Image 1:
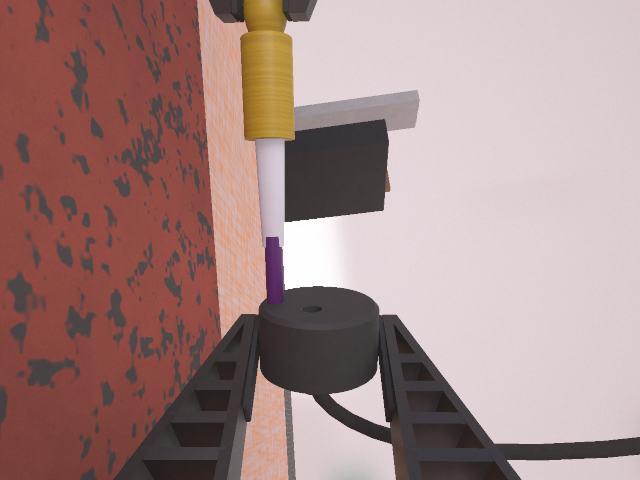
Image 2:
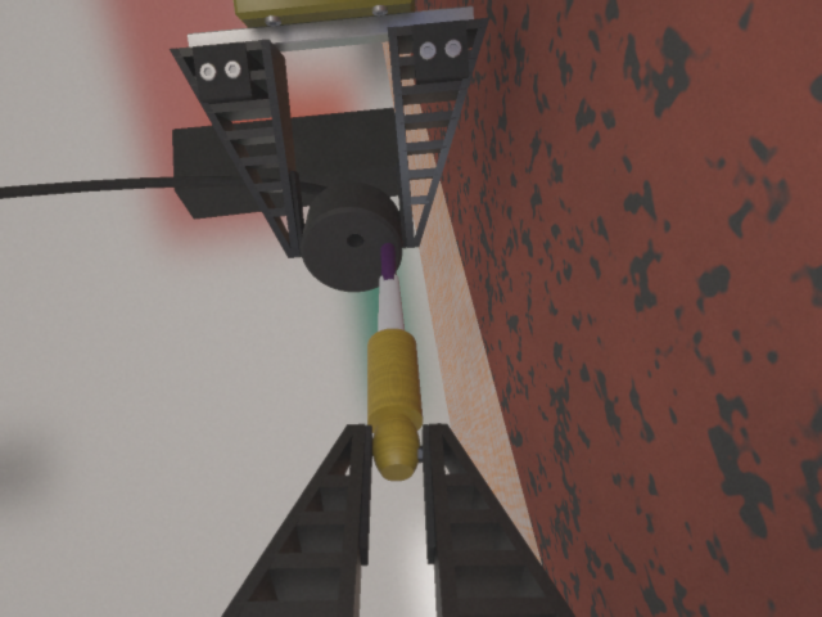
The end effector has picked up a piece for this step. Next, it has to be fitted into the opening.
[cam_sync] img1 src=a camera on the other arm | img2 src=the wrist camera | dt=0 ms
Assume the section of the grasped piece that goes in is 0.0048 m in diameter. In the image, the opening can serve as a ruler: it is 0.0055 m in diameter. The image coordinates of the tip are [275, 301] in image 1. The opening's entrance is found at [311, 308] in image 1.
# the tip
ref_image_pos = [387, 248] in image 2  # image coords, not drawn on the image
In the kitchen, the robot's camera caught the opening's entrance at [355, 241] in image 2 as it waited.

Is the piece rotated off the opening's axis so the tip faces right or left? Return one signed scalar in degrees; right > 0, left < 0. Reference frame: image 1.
1
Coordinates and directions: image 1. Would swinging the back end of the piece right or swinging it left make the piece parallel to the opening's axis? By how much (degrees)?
right, 1°
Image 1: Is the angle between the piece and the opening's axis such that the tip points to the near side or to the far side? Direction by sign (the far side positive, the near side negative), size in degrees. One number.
-3
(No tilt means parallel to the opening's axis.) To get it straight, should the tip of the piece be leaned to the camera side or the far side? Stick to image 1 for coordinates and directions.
Lean it 3° to the far side.
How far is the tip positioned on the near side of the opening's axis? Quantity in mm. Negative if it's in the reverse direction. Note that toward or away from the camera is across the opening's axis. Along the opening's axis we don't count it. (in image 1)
-4
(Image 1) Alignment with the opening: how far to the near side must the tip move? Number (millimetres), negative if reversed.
4
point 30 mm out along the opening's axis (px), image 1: [311, 201]
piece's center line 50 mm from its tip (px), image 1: [269, 122]
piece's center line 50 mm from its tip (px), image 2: [392, 357]
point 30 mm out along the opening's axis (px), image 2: [350, 296]
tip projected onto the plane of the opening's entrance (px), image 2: [387, 247]
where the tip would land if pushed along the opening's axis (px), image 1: [275, 304]
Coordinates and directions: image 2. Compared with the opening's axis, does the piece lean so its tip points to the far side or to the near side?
near side
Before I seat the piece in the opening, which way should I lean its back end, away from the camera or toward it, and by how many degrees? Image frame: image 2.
Toward the camera, by 3 degrees.
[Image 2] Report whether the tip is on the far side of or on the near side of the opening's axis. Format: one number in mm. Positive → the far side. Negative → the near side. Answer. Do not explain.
2
